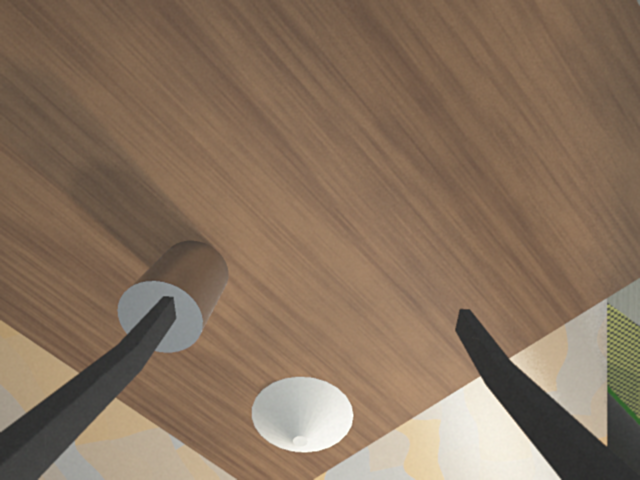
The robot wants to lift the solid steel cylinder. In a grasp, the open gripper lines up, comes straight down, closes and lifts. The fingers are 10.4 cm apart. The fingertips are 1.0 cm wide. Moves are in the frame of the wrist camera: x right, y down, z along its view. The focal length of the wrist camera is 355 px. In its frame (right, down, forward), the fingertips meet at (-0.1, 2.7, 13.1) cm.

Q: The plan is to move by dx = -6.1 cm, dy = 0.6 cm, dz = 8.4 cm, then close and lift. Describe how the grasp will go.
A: It's held firmly, and lifts cleanly.
